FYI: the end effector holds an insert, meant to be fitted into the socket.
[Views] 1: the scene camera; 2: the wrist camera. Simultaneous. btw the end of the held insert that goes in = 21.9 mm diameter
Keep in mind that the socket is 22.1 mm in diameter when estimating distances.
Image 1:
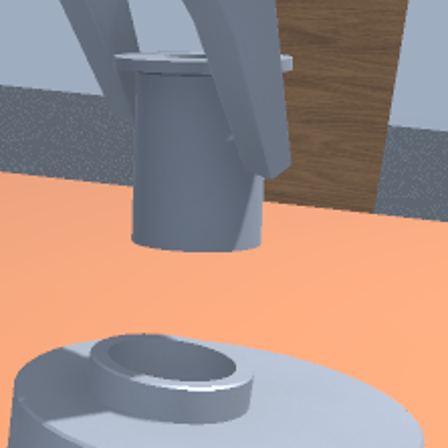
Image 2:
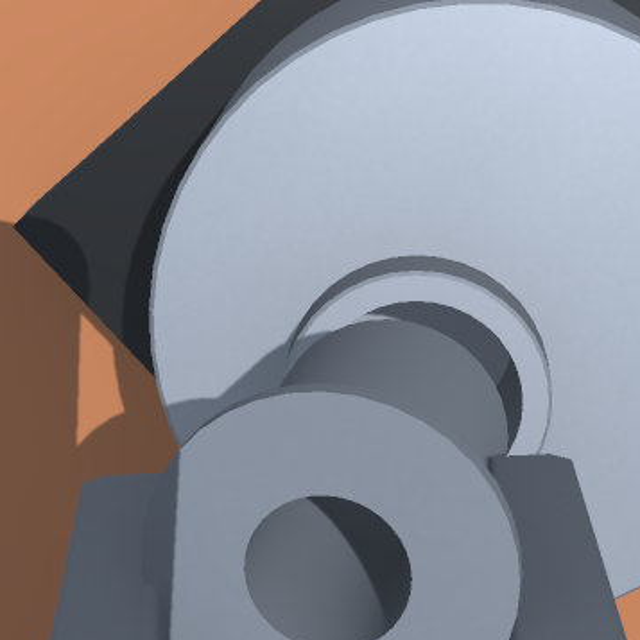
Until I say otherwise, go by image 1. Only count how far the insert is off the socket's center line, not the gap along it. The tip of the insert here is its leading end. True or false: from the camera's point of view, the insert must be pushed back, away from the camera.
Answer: False

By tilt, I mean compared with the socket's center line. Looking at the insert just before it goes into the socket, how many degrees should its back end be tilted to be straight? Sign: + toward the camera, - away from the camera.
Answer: +5°

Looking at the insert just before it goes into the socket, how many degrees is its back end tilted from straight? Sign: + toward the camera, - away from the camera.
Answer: -5°

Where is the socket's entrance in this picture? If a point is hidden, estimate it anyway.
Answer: (171, 359)

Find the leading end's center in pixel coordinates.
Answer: (195, 241)

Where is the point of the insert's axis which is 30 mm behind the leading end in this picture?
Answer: (202, 66)

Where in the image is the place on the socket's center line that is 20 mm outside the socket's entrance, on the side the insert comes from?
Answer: (186, 248)

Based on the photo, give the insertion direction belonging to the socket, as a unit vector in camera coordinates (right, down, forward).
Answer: [-0.07, 0.95, 0.29]

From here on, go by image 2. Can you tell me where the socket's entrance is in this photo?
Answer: (416, 403)

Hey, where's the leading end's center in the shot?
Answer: (390, 432)

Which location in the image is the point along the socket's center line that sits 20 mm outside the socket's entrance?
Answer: (414, 473)

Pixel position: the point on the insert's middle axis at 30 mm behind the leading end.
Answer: (331, 565)

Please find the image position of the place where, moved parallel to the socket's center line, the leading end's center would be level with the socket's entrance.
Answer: (395, 366)

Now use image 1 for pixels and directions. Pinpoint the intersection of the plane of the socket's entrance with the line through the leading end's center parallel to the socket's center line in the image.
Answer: (181, 352)

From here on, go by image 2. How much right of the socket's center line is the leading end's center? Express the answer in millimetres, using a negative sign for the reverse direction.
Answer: -2

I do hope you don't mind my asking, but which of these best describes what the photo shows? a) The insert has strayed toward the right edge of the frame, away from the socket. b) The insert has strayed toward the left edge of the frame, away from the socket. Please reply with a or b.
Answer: b
